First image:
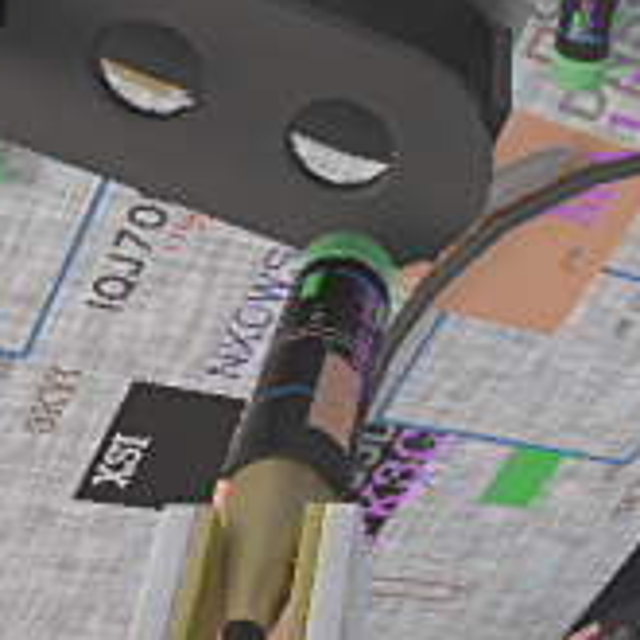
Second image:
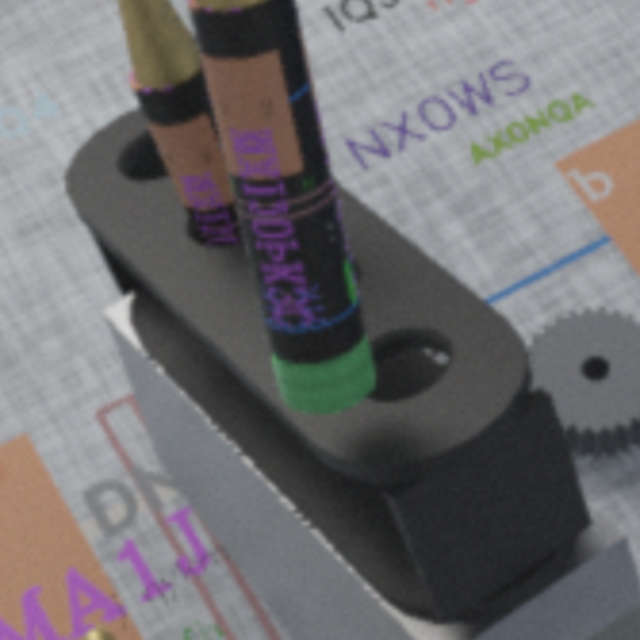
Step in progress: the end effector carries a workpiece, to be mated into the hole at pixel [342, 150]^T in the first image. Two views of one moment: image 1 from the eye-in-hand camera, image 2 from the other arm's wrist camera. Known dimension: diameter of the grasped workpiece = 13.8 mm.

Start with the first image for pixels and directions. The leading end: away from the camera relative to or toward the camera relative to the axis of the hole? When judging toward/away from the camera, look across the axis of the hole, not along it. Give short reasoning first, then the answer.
The first image: leading end at (347, 275), hole at (342, 150)
The second image: leading end at (329, 391), hole at (400, 364)
Let g be the gap along the axis, d the offset away from the first image's camera, and s the offset to the right in the first image
s ≈ 4.1 mm
In the first image it looks 17.1 mm out along the axis: 0.5 g + 0.87 d - 0.02 s = 17.1
In the second image it looks -0.1 mm out along the axis: 0.77 g - 0.31 d - 0.55 s = -0.1
Solving: g = 8.7 mm, d = 14.7 mm
=> Away
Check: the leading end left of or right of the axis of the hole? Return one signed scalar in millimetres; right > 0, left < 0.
+4.1
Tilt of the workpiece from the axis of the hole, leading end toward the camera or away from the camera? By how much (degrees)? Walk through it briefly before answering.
If it were straight, the workpiece would be seen about 34° from end-on
It's seen about 24° from end-on
Its tail end leans 34 - 24 = 10° toward the camera, so its leading end points away from the camera
=> 10° away
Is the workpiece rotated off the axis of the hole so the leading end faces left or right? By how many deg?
3° right
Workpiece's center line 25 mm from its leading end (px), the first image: (325, 352)
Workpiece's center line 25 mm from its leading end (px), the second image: (295, 241)
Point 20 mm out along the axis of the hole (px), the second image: (362, 263)
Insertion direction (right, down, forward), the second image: [0.25, 0.70, 0.67]
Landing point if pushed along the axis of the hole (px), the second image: (347, 433)
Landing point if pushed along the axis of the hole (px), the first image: (353, 242)
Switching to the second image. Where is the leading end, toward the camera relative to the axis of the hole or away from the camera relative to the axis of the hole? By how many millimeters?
10.5 mm toward
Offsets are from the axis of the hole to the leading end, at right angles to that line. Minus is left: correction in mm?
11.2 mm
